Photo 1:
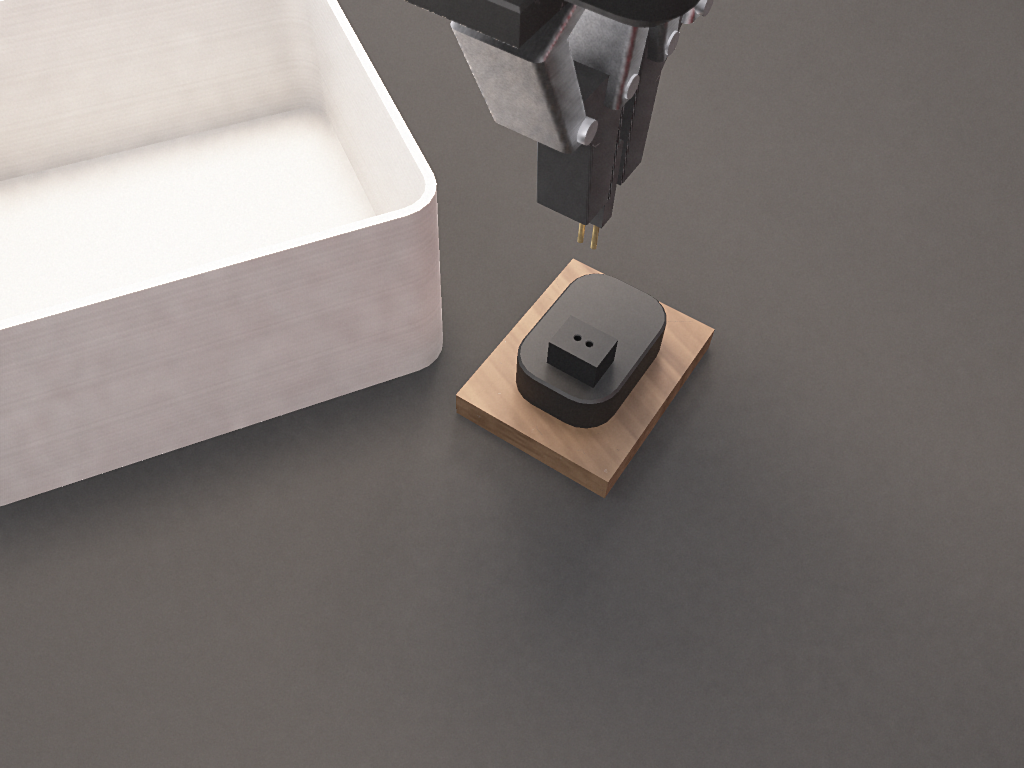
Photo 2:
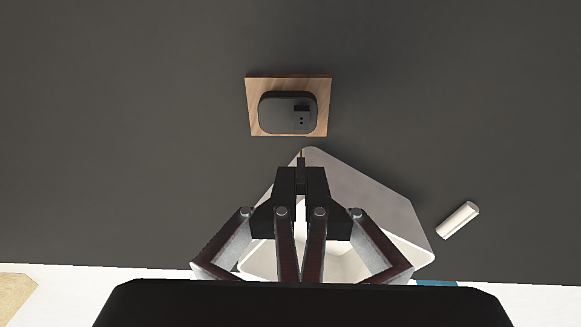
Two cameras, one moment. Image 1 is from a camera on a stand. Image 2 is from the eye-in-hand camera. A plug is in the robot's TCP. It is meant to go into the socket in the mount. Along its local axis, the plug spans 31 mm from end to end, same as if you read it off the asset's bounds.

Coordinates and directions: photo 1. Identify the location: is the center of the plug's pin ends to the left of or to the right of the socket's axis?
Left
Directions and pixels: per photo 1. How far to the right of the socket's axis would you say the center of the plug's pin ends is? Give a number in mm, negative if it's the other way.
-2.5
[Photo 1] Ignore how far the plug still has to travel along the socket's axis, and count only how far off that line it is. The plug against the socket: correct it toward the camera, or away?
toward the camera
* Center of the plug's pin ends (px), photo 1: (586, 244)
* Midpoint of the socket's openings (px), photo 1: (583, 340)
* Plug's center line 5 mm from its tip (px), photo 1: (588, 228)
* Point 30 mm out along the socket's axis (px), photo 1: (595, 260)
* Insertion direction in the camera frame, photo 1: [-0.03, 0.58, 0.81]
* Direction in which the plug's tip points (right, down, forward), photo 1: [-0.03, 0.58, 0.81]
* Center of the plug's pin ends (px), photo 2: (301, 153)
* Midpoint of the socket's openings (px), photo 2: (301, 120)
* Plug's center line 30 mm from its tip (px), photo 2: (300, 188)
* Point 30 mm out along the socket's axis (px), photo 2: (301, 145)
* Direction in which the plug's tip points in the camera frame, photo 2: [0.04, -0.62, 0.78]
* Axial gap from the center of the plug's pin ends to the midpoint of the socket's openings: 33.7 mm
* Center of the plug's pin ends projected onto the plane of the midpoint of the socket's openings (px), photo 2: (301, 124)
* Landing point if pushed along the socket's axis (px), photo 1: (574, 335)
